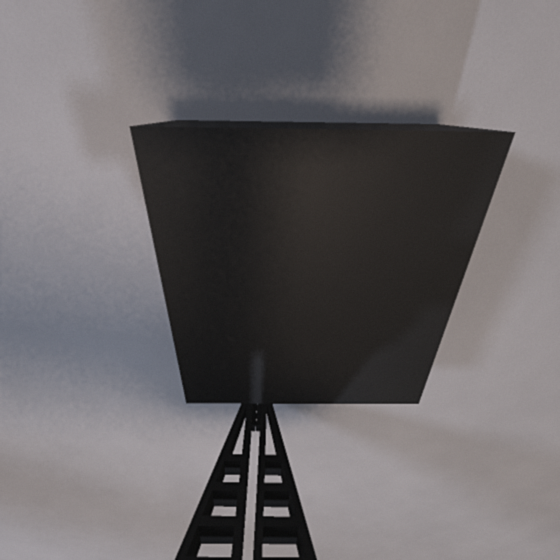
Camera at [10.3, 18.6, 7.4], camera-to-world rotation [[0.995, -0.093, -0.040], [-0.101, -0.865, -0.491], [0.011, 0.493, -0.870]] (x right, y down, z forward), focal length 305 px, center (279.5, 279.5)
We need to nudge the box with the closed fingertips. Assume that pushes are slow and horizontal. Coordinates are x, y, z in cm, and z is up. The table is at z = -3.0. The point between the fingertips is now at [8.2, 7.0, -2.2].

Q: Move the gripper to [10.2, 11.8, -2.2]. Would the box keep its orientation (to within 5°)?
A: Yes.

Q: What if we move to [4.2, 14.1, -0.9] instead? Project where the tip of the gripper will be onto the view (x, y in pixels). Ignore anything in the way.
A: [98, 291]

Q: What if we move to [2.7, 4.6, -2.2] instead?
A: [157, 439]

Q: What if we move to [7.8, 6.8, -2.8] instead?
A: [250, 393]
